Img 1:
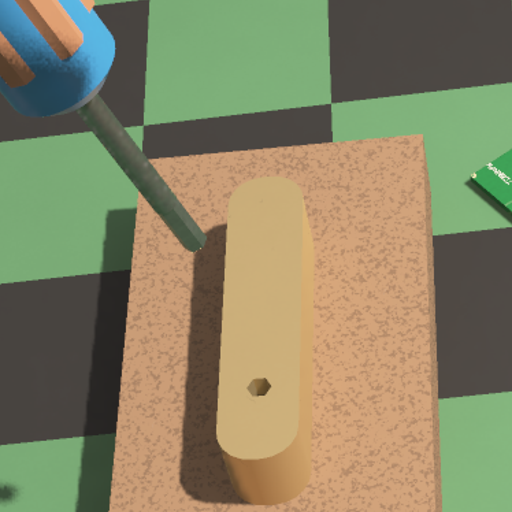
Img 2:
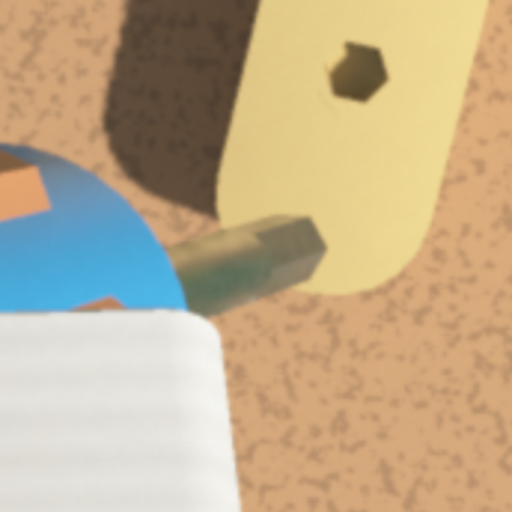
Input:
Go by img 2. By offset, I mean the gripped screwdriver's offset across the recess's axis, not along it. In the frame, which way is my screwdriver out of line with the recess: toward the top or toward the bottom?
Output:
bottom
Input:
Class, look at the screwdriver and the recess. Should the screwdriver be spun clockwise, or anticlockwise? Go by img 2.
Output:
clockwise
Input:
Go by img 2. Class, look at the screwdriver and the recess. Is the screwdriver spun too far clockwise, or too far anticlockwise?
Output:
anticlockwise
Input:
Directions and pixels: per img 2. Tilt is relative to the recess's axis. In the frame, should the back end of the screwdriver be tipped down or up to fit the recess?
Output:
down
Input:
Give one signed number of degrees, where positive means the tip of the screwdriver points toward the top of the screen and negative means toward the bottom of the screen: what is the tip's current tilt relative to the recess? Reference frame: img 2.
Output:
-3
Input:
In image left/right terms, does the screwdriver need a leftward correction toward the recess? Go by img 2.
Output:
No
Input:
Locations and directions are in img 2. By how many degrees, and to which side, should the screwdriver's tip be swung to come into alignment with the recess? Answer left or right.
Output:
16 degrees, left
